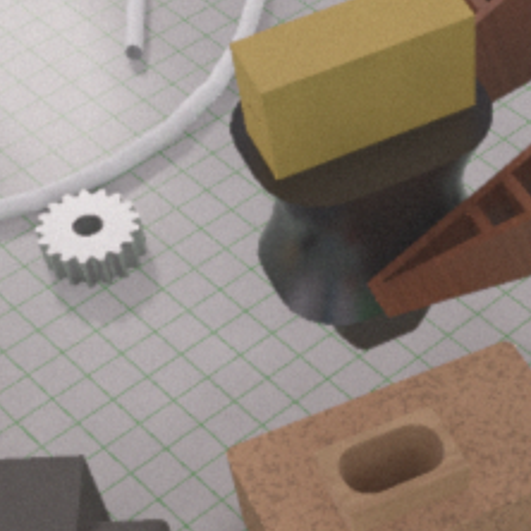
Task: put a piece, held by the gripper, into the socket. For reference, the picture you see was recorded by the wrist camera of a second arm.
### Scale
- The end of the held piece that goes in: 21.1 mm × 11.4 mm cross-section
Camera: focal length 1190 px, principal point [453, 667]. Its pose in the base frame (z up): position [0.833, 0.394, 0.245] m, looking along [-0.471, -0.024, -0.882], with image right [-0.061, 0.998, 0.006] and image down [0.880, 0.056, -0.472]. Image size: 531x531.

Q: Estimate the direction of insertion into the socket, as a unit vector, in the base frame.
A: [0.00, 0.00, -1.00]
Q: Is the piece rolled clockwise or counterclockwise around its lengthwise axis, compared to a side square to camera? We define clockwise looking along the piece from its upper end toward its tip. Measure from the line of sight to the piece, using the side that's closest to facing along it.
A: Counterclockwise
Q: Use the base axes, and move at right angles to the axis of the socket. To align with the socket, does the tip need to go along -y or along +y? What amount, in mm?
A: 1.9 mm +y
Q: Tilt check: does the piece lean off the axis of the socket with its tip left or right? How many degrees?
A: 2° right
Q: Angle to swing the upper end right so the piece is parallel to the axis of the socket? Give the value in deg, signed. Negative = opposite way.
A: 2
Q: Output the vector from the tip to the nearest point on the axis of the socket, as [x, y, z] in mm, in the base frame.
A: [13.2, 1.9, 0.0]
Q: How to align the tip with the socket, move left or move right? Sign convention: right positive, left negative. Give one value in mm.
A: 0.1
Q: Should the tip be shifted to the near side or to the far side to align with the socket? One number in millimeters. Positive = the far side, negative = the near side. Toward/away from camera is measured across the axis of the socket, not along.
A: -13.3
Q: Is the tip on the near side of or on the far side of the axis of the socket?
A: Far side
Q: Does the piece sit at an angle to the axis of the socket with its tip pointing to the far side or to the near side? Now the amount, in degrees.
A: 3° to the far side
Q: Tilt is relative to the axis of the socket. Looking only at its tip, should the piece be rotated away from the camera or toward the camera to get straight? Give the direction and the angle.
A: Toward the camera, 3°
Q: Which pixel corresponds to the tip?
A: [382, 325]
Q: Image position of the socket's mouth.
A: [391, 458]
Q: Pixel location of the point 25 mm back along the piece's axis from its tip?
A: [373, 235]
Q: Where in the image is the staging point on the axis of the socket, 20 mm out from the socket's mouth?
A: [387, 397]
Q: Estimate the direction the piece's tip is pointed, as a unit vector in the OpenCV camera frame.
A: [0.02, 0.42, 0.91]
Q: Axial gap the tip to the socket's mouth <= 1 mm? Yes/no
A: No
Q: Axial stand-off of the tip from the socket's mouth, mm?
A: 26.8 mm
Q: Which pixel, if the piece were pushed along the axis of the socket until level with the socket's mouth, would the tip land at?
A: [388, 411]
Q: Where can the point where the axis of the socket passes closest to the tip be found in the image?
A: [386, 374]
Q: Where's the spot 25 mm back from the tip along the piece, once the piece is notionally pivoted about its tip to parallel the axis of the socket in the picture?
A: [376, 229]
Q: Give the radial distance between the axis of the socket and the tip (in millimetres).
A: 13.3
